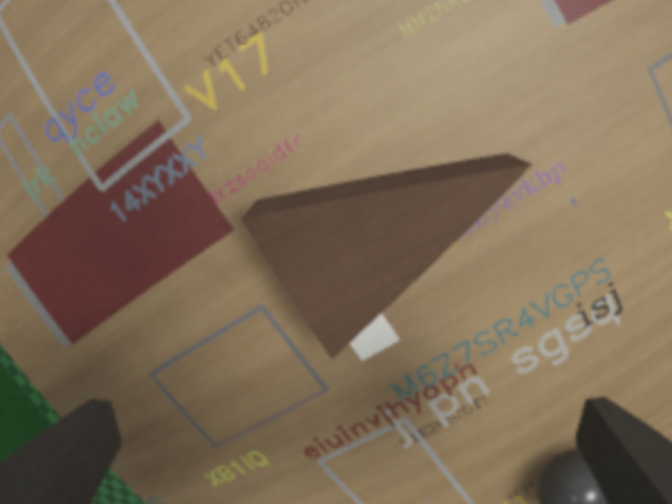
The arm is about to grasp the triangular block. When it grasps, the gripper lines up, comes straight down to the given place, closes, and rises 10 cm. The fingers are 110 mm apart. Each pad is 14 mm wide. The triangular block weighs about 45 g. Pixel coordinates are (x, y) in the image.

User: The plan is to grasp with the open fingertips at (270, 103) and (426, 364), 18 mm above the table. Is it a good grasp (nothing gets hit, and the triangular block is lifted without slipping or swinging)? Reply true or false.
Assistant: true
